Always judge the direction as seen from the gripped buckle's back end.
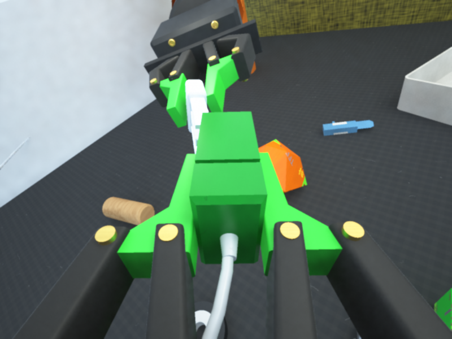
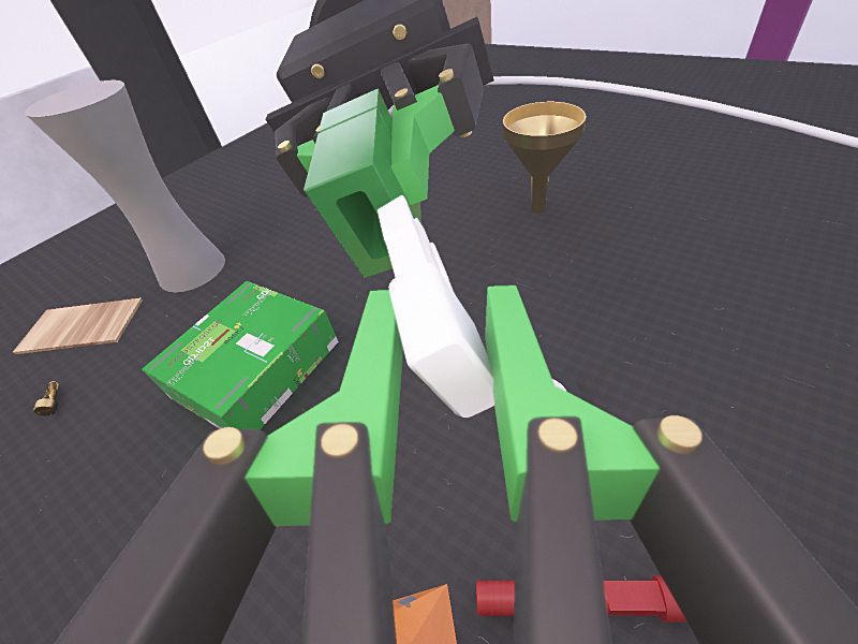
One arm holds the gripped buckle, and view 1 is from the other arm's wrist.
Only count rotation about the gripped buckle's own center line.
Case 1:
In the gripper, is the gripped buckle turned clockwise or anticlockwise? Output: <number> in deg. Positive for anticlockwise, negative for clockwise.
+24
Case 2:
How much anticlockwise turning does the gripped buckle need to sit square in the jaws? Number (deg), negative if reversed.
-24
